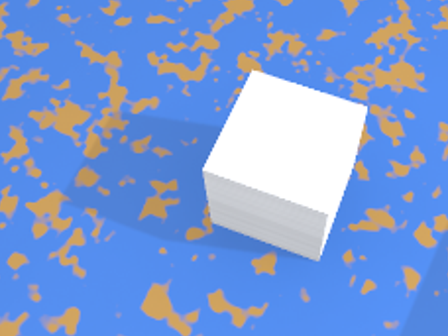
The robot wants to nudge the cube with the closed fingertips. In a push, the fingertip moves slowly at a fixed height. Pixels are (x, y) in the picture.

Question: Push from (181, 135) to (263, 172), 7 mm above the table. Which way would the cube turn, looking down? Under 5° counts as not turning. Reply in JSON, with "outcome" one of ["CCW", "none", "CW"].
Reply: {"outcome": "none"}
